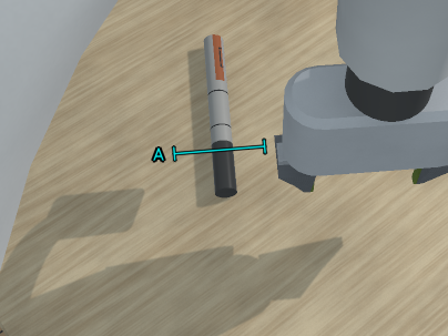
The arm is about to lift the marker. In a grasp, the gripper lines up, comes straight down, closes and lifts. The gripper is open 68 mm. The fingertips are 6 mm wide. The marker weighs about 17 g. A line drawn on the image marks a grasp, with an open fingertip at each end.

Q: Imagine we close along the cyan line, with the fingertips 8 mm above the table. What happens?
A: It's held firmly, and lifts cleanly.
